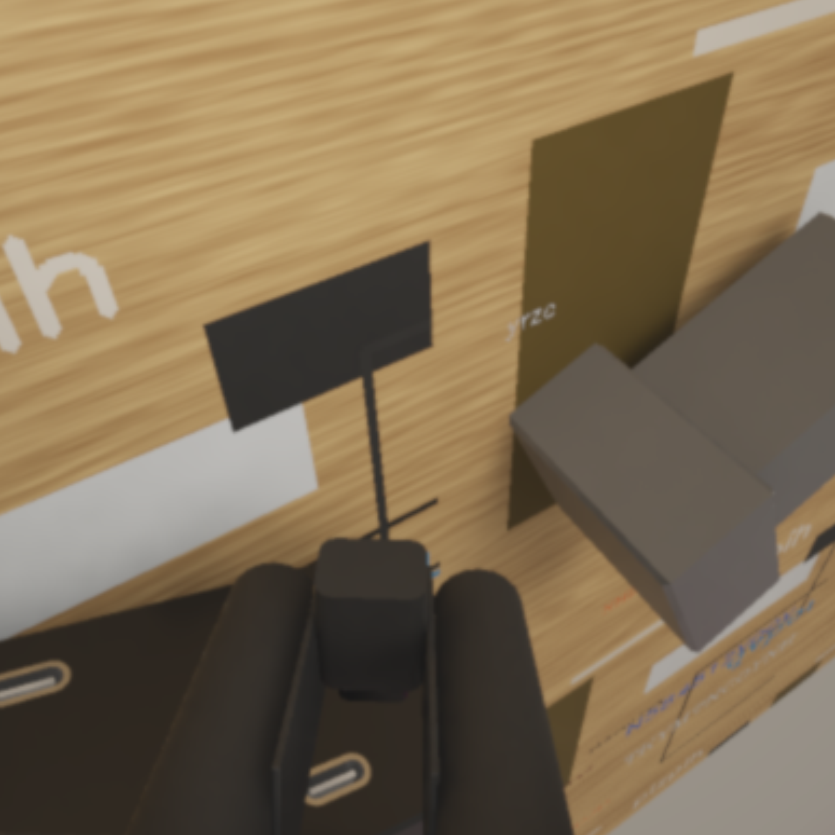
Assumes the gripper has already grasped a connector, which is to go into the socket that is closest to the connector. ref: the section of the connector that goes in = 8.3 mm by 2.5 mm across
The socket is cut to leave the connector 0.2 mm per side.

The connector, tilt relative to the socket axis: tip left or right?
Right
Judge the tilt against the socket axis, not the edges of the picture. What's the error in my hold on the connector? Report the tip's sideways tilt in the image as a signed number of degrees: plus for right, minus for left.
11.8°
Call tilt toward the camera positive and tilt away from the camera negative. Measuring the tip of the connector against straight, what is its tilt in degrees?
-14.3°
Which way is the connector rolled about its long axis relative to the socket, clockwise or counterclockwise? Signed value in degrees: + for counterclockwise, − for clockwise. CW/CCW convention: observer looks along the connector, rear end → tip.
-32.0
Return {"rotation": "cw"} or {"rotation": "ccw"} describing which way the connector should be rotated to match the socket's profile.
{"rotation": "ccw"}
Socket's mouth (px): (334, 778)
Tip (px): (373, 692)
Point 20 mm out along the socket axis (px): (377, 680)
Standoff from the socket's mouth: 17.9 mm
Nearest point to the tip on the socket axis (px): (372, 691)
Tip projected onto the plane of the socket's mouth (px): (335, 779)
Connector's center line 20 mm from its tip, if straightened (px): (424, 575)
